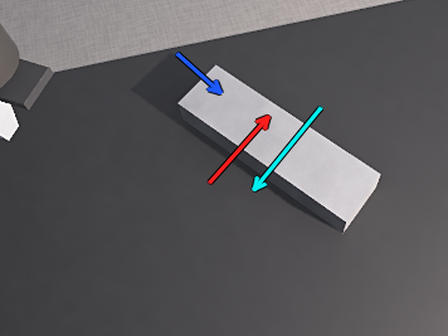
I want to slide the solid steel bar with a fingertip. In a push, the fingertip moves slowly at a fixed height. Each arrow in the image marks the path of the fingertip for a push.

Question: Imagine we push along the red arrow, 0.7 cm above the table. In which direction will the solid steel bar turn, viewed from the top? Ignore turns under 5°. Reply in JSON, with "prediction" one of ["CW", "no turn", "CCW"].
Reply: {"prediction": "CW"}
